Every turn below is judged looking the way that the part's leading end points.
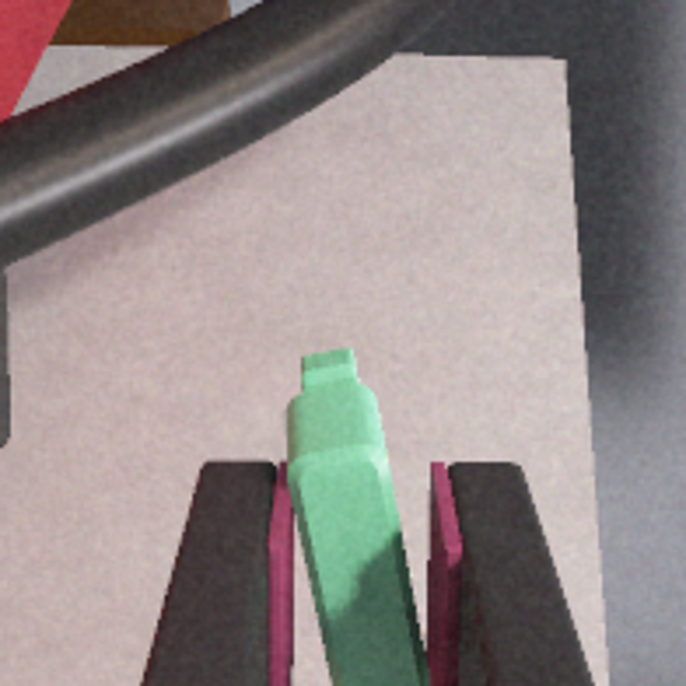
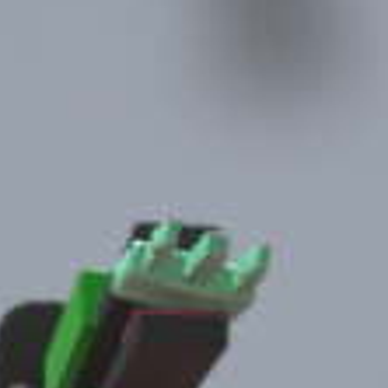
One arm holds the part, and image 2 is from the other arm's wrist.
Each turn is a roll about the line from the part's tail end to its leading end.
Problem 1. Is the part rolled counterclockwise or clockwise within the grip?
Counterclockwise

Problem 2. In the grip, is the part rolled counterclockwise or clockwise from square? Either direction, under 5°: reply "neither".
Counterclockwise
